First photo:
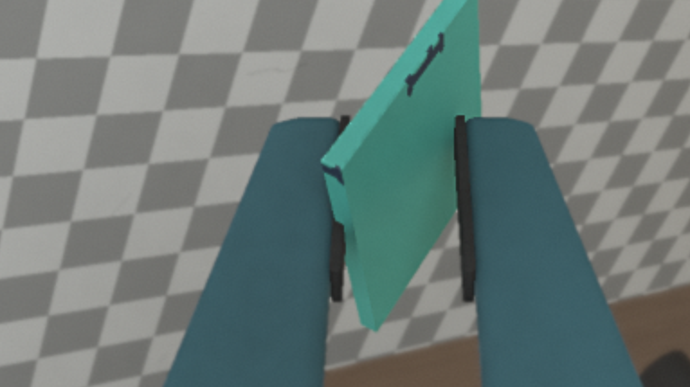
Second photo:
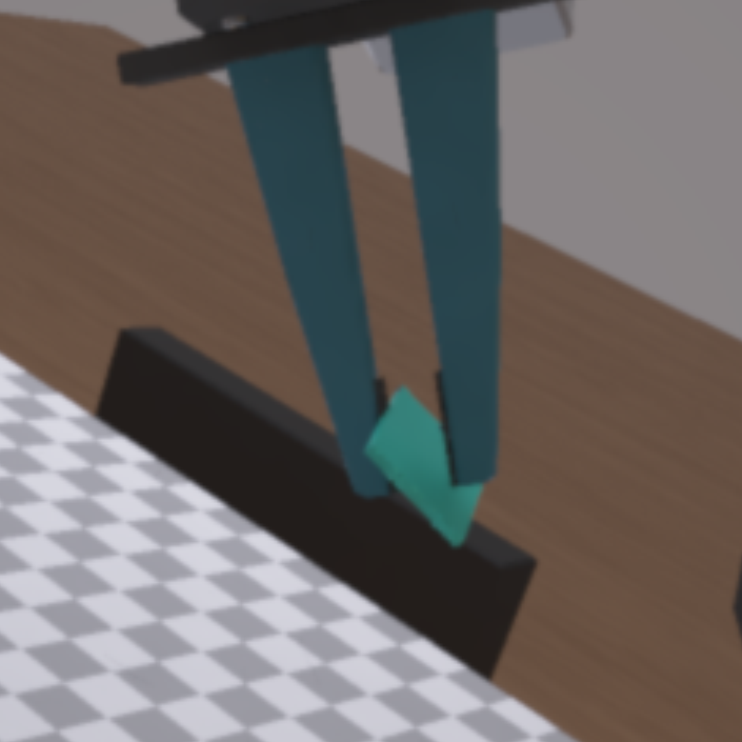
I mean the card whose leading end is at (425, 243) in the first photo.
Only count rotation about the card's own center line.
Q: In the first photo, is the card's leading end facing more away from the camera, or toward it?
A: Away

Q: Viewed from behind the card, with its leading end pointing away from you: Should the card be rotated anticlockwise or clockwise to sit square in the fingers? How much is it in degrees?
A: 31 deg anticlockwise
